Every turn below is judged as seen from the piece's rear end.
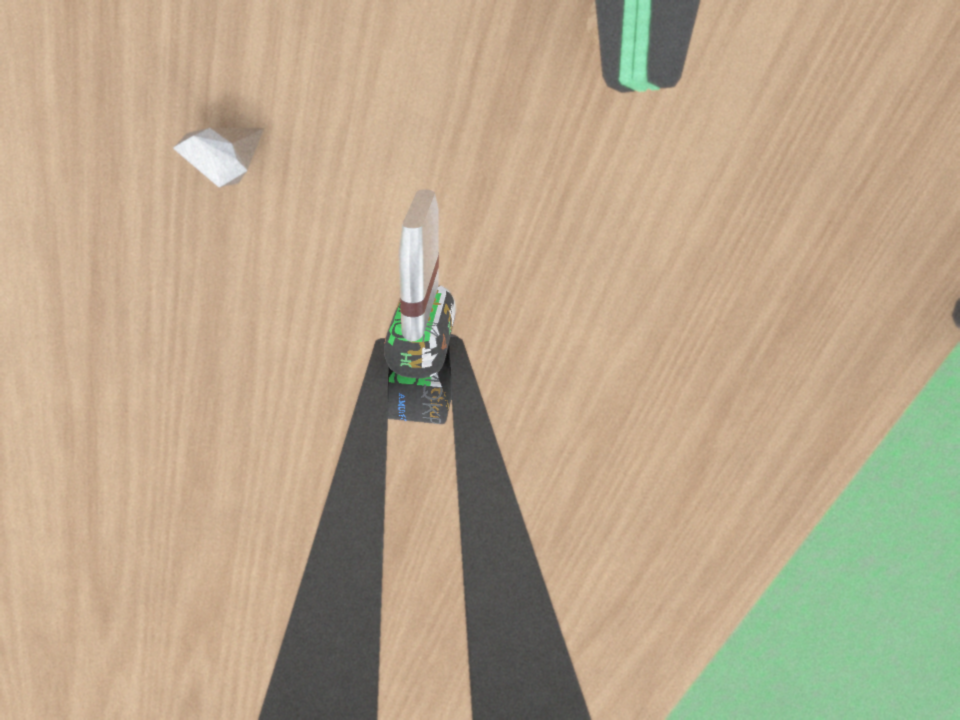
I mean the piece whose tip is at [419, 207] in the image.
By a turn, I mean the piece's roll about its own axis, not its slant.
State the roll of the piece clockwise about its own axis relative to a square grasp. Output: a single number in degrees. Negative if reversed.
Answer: -11
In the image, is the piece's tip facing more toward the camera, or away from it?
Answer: toward
